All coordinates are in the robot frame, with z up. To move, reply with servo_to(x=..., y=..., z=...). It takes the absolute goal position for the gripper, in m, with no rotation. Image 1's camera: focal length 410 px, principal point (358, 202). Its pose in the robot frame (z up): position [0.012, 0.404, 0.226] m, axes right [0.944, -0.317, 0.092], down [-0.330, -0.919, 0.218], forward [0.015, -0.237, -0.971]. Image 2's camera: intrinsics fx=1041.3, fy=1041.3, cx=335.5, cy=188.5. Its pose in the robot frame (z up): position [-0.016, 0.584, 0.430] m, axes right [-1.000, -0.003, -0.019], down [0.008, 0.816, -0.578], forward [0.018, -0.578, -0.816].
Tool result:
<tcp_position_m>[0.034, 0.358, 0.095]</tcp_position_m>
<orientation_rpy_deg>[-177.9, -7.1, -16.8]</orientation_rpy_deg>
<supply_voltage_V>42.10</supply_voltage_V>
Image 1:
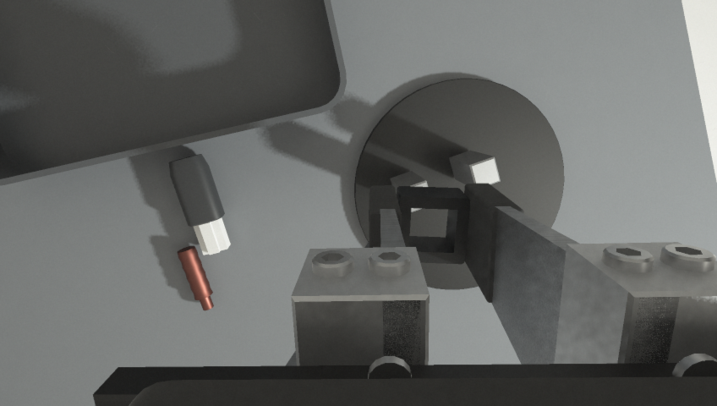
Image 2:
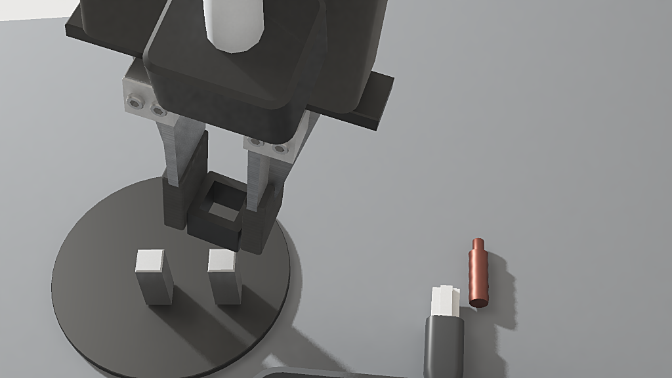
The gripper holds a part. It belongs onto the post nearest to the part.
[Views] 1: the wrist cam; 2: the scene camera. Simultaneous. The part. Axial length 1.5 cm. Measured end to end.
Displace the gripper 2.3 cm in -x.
servo_to(x=0.011, y=0.358, z=0.095)
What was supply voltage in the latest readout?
42.10 V
